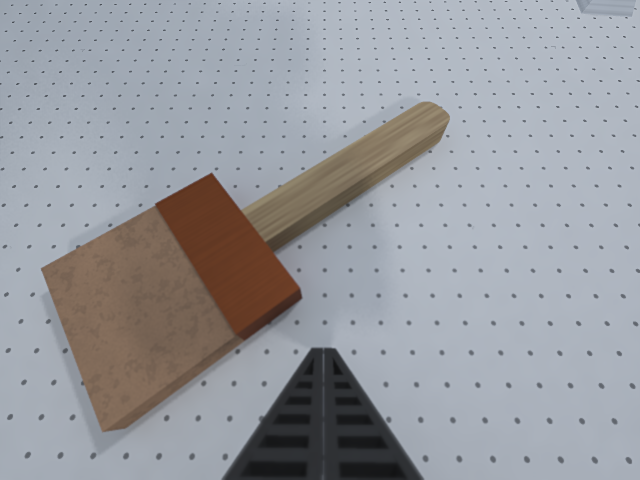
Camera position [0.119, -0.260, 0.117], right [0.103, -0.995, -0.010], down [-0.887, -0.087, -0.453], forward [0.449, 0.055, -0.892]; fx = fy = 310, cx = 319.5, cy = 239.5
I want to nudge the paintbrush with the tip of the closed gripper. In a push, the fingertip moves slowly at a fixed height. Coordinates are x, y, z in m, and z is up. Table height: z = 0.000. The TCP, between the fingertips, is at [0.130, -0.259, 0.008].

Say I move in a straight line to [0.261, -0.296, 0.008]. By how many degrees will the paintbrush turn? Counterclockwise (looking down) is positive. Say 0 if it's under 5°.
10

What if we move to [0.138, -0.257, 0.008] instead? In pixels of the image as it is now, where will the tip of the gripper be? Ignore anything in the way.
[320, 334]

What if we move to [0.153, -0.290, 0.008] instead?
[416, 300]

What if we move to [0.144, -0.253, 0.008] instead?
[310, 316]
